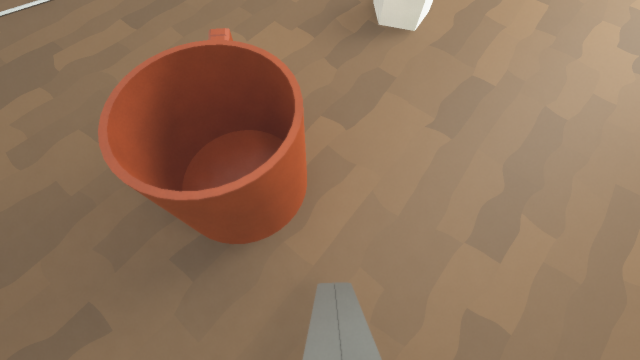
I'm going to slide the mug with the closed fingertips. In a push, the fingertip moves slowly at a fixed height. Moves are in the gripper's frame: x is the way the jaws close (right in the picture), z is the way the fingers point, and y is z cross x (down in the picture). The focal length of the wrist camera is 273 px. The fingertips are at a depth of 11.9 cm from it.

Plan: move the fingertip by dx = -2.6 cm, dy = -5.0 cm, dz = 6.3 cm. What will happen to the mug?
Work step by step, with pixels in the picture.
The push goes from [334, 285] to [282, 132].
In the picture, it goes mostly up.
The center of mass is at [232, 150]. Projected to the push's height, it's at [225, 138].
The push's line passes right of the center of mass.
Pushing up, right of the center of mass, turns it counterclockwise.
Answer: It slides, and turns counterclockwise by about 25° (seen from above).
